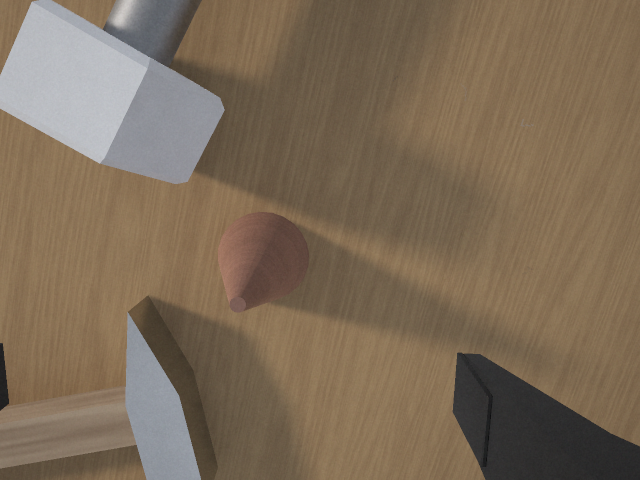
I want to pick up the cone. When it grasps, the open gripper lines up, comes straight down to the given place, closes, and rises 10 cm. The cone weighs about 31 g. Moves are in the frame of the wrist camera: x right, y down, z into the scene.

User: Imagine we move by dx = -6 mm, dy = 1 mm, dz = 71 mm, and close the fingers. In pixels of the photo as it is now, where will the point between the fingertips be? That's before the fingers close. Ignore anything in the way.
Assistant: (251, 323)

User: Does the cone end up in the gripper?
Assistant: No.
